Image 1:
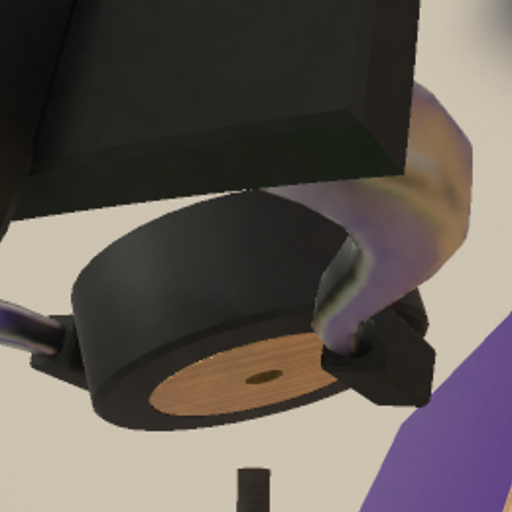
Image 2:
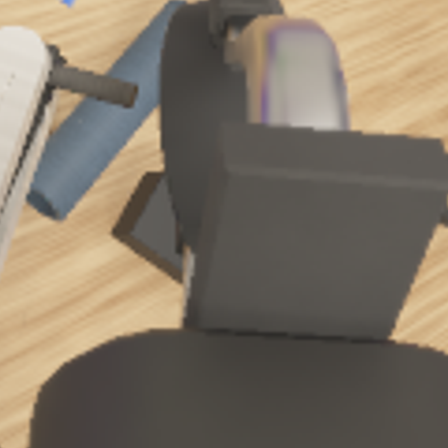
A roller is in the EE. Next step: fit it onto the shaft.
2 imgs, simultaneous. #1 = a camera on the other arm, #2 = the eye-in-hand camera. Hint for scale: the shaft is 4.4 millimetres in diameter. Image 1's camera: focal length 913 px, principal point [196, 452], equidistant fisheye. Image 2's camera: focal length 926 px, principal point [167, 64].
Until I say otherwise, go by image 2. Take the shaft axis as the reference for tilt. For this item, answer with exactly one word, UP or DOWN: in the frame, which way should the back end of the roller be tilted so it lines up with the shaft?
DOWN
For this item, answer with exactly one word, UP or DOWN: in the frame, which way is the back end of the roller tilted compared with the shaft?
UP
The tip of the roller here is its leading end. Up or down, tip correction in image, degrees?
Up 20°
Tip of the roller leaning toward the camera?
No
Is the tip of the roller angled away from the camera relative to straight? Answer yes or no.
yes
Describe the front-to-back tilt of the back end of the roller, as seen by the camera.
Leaning toward the camera
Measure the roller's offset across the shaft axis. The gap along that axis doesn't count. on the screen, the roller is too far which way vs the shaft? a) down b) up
a
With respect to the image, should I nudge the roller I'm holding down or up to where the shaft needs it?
up
